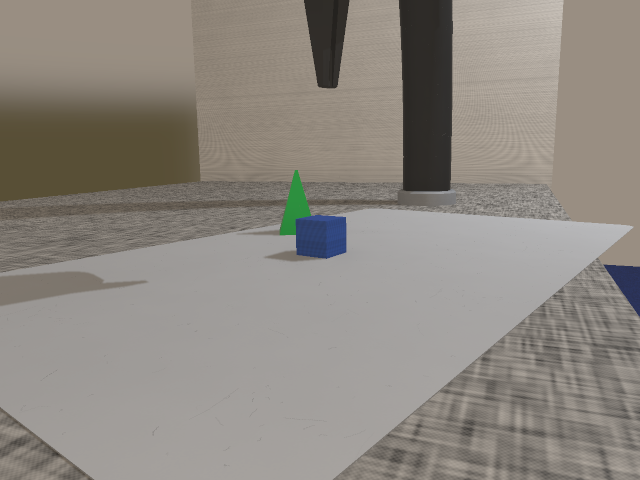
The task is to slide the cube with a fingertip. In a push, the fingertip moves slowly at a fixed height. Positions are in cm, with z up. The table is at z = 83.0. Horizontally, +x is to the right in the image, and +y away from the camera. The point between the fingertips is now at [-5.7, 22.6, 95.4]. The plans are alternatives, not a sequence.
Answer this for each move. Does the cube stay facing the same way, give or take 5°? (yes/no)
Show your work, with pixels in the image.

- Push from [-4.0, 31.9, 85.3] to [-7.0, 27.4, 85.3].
Center of mass: [321, 235]
Path: [346, 216] to [312, 224]
Looking along the push, its line passes 0.9 cm right of the center of mass.
Pushing on the right turns it counterclockwise.
Answer: no

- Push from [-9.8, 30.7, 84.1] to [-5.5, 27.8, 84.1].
Center of mass: [321, 235]
Path: [281, 233] to [330, 238]
Looking along the push, its line passes 1.2 cm left of the center of mass.
Pushing on the left turns it clockwise.
Answer: no

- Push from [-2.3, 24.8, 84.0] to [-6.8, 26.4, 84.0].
Center of mass: [321, 235]
Path: [373, 245] to [315, 242]
Looking along the push, its line passes 0.6 cm left of the center of mass.
Pushing on the left turns it clockwise.
Answer: no

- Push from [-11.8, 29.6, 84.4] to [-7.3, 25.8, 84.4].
Center of mass: [321, 235]
Path: [256, 232] to [307, 239]
Looking along the push, its line passes 1.5 cm right of the center of mass.
Pushing on the right turns it counterclockwise.
Answer: no

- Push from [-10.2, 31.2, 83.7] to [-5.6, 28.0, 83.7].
Center of mass: [321, 235]
Path: [276, 236] to [329, 242]
Looking along the push, its line passes 1.3 cm left of the center of mass.
Pushing on the left turns it clockwise.
Answer: no

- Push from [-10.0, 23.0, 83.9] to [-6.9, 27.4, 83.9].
Center of mass: [321, 235]
Path: [271, 252] to [313, 241]
Looking along the push, its line passes 0.9 cm left of the center of mass.
Pushing on the left turns it clockwise.
Answer: no

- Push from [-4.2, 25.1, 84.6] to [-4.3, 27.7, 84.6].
Center of mass: [321, 235]
Path: [348, 237] to [345, 232]
Looking along the push, its line passes 2.0 cm right of the center of mass.
Pushing on the right turns it counterclockwise.
Answer: no

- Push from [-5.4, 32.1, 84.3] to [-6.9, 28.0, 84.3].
Center of mass: [321, 235]
Path: [331, 228] to [314, 235]
Looking along the push, its line passes 0.9 cm right of the center of mass.
Pushing on the right turns it counterclockwise.
Answer: no
